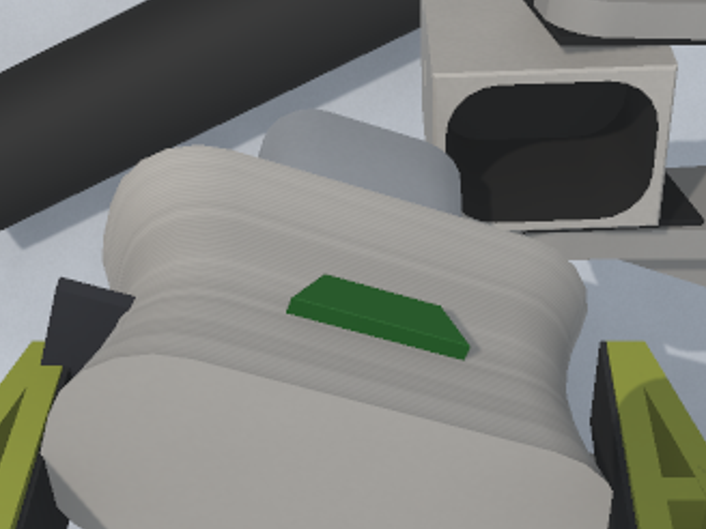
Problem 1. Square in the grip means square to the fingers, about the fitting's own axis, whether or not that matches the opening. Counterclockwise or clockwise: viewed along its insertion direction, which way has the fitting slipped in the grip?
It has slipped clockwise in the grip.

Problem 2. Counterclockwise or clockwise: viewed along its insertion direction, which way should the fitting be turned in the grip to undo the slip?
It should be turned counterclockwise in the grip.

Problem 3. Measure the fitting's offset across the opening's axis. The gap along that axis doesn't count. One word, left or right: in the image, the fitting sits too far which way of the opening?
left

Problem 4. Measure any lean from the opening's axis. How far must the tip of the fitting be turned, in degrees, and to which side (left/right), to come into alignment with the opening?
2 degrees, left

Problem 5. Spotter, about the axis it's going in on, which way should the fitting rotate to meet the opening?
Counterclockwise

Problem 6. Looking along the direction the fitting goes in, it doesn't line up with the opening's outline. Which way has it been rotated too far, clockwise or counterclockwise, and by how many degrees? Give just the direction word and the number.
clockwise 20
